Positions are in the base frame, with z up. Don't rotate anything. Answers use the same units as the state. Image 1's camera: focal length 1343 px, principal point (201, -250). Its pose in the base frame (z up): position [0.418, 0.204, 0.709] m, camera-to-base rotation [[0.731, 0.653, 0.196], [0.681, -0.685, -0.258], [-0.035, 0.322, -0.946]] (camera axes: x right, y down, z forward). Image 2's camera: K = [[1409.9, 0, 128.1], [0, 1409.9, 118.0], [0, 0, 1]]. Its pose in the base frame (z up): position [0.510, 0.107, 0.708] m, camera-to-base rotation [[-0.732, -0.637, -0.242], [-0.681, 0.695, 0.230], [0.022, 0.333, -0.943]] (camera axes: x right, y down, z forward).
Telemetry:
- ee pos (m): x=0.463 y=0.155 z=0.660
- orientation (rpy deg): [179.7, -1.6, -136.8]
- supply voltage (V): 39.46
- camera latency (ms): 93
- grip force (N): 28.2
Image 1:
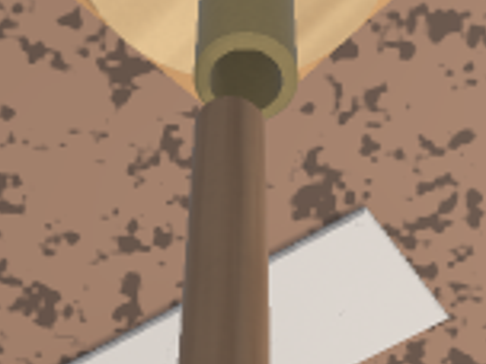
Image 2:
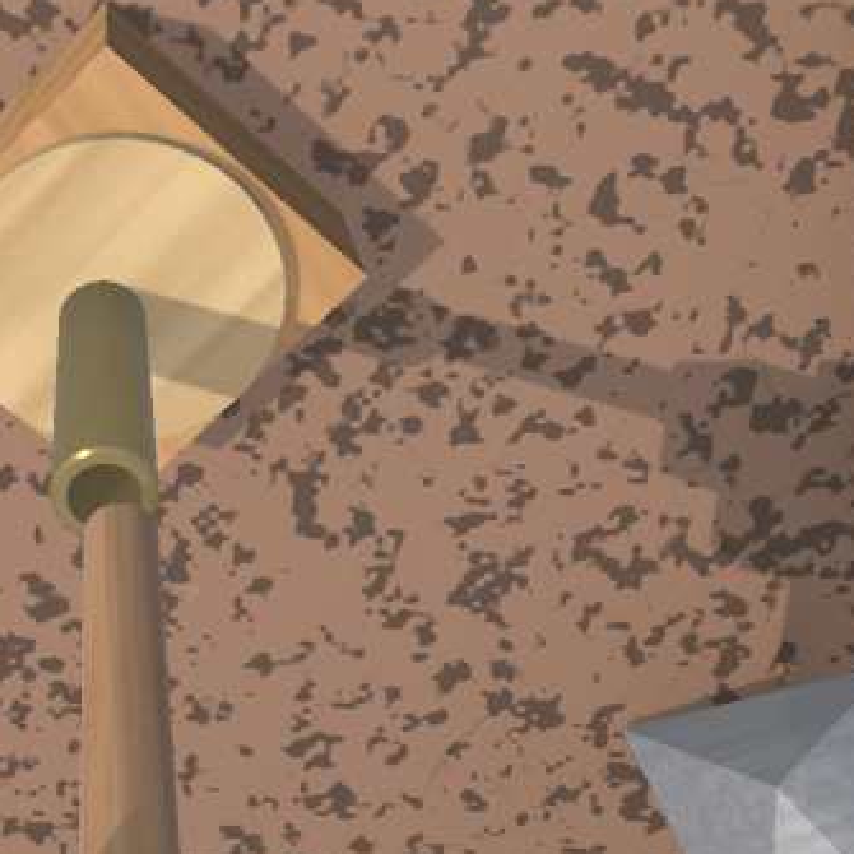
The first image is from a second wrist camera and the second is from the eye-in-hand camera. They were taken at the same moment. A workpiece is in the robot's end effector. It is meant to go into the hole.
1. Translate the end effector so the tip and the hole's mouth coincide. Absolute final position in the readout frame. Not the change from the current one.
x=0.464 y=0.156 z=0.654
